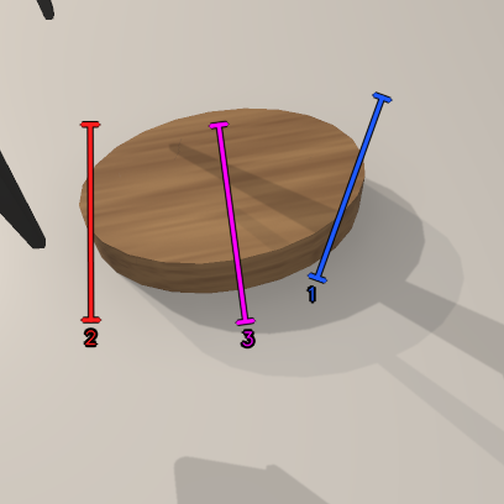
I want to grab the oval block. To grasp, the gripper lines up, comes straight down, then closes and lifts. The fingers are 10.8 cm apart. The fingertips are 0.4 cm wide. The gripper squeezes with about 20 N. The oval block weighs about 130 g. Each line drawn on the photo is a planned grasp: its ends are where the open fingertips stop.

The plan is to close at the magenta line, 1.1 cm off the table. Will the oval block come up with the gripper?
Yes.
